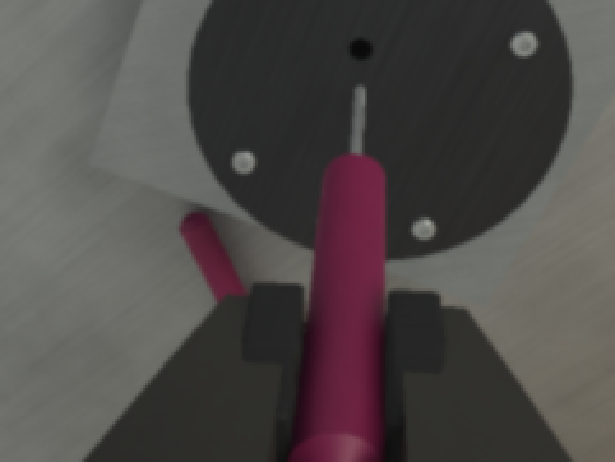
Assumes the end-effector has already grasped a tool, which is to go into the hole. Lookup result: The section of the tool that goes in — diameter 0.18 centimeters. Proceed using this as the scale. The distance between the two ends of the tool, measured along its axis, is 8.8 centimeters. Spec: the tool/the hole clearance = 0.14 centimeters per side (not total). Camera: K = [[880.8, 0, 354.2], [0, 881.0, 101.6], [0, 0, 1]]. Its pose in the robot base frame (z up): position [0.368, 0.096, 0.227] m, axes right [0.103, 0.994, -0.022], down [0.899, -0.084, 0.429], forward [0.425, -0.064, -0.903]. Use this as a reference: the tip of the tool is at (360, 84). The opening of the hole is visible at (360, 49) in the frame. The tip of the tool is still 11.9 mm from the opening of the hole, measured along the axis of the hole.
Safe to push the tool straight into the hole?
Not yet. Shift the tool 2.1 mm toward the viewer. Then push it straight in.
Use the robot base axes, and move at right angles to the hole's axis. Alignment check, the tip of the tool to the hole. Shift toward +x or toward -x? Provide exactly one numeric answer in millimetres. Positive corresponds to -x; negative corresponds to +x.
2.1
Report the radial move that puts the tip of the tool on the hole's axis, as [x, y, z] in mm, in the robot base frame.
[-2.1, 0.0, 0.0]
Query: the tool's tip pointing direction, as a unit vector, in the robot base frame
[-0.01, 0.01, -1.00]
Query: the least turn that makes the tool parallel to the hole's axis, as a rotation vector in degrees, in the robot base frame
[-1, -1, 0]
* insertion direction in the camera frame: [0.02, -0.43, 0.90]
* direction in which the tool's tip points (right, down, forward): [0.03, -0.44, 0.90]
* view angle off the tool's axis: 25 degrees
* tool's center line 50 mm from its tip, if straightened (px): (354, 240)
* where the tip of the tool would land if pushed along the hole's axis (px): (361, 59)
